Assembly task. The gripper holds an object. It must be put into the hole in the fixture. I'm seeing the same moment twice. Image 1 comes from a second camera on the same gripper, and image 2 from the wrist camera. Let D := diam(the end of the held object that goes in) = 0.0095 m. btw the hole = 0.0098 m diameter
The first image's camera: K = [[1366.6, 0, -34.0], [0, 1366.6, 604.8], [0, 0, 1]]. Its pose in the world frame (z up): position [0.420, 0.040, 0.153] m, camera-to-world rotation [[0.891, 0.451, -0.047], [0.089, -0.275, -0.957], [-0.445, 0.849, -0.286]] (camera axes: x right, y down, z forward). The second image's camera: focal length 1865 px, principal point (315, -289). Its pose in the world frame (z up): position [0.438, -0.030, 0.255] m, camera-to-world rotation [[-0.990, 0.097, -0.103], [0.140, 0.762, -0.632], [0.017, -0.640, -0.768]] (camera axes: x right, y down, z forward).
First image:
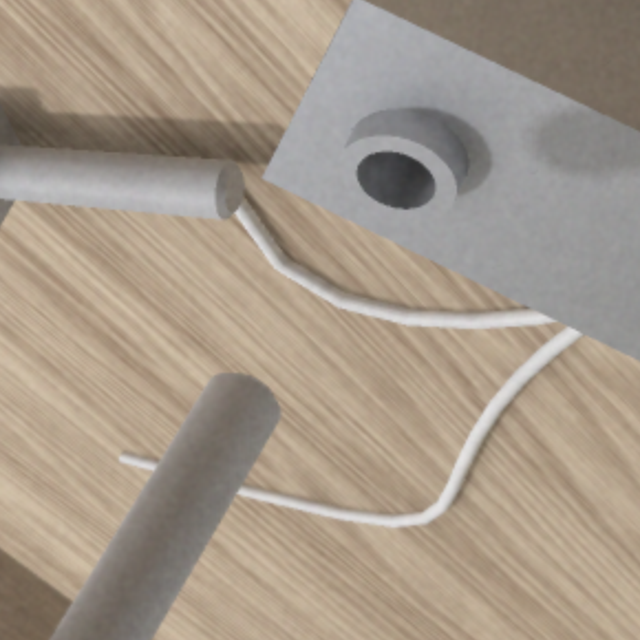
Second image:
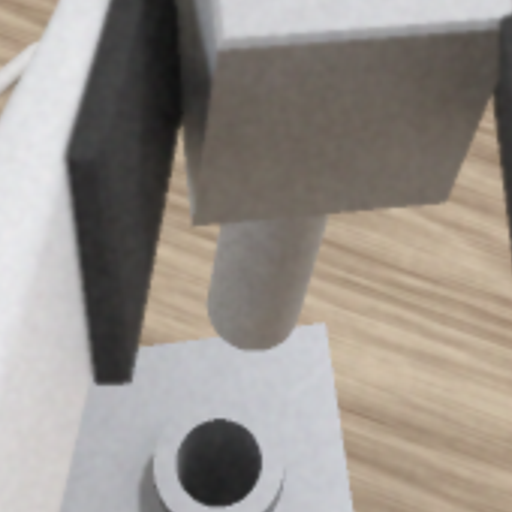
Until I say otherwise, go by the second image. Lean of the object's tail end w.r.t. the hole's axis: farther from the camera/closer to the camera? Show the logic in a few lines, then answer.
Tip at (252, 308)
50 mm back along its center line: (303, 94)
If it were straight, that would be at (247, 64)
The difference has a component of 31.4 px closer to the camera
At about 11.13 px/mm, that's 31.4 / 11.13 = 2.8 mm
Its tail end leans asin(2.8 / 50) = 3° that way, so its tip points farther from the camera
Answer: Closer
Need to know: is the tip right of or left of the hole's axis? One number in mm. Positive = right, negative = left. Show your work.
Tip at (252, 308), hole at (219, 462)
Gap along the axis ≈ 32.4 mm
Pushed straight in, it lands at (255, 419)
Its miss has a component of 38.2 px right
Scale that way ≈ 8.8 px/mm
Offset = 38.2 / 8.8 = 4.3 mm
Answer: +4.3
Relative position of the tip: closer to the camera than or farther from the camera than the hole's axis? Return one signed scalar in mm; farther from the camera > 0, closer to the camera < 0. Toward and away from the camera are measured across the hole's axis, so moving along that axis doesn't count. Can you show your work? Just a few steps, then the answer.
The second image: tip at (252, 308), hole at (219, 462)
The first image: tip at (248, 393), hole at (395, 180)
Let g be the gap along the axis, d the offset away from the second image's camera, and s the offset to the right in the second image
s ≈ 4.3 mm
In the second image it looks 14.1 mm out along the axis: 0.31 g + 0.95 d - 0.03 s = 14.1
In the first image it looks 27.5 mm out along the axis: 0.78 g + 0.62 d - 0.11 s = 27.5
Solving: g = 32.3 mm, d = 4.4 mm
Answer: +4.4
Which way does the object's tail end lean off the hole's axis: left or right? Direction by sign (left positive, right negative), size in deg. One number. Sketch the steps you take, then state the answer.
Tip at (252, 308)
50 mm back along its center line: (303, 94)
If it were straight, that would be at (247, 64)
The difference has a component of 54.1 px right
At about 12.44 px/mm, that's 54.1 / 12.44 = 4.3 mm
Its tail end leans asin(4.3 / 50) = 5° that way, so its tip points left
Answer: -5
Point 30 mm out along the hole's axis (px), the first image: (303, 378)
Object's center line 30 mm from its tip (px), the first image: (128, 593)
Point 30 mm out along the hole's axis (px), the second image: (212, 364)
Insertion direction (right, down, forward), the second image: [-0.02, 0.64, 0.77]
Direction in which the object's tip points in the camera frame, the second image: [-0.11, 0.60, 0.79]
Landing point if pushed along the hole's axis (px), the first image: (348, 183)
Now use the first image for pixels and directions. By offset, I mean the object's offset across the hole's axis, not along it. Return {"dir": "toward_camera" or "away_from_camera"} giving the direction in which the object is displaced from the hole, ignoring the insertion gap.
{"dir": "away_from_camera"}
